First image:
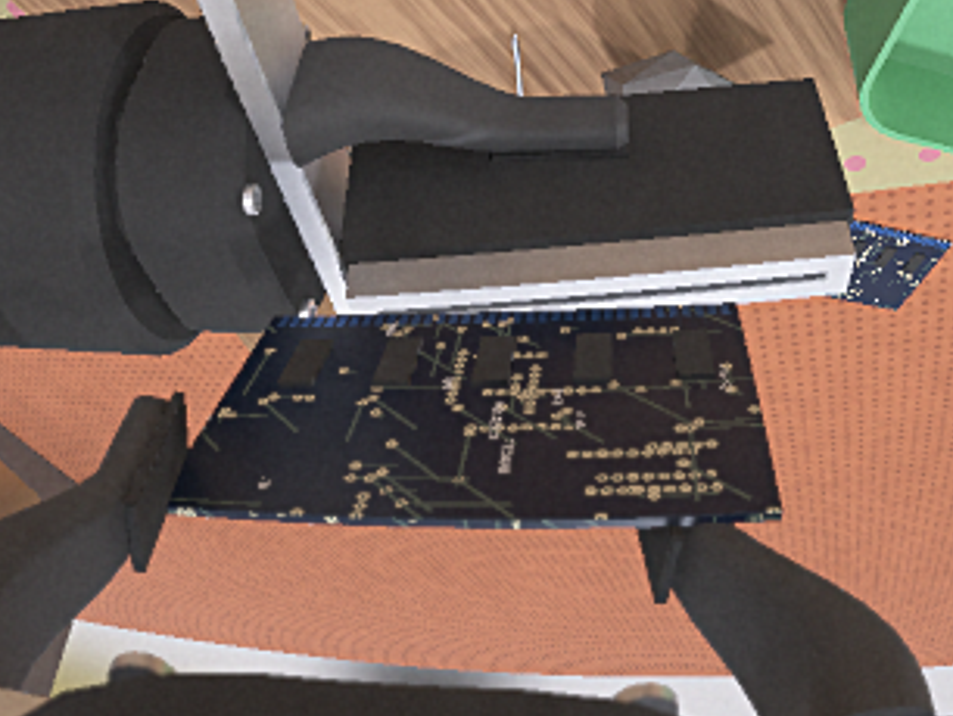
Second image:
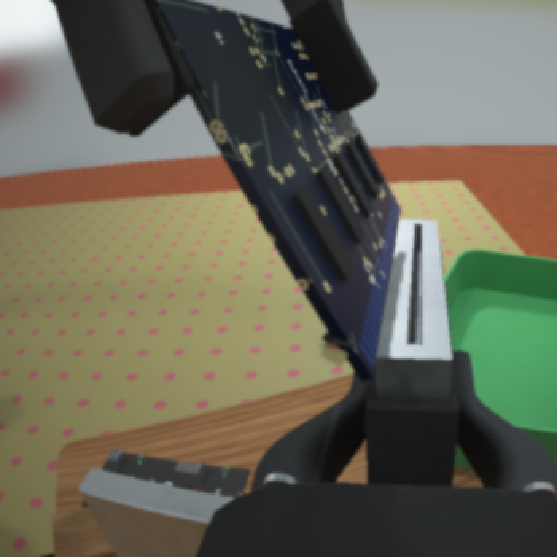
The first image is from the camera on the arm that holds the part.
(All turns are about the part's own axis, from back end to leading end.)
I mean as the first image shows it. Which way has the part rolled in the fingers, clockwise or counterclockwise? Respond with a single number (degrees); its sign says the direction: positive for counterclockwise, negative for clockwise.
10

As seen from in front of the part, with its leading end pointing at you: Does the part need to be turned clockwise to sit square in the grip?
no
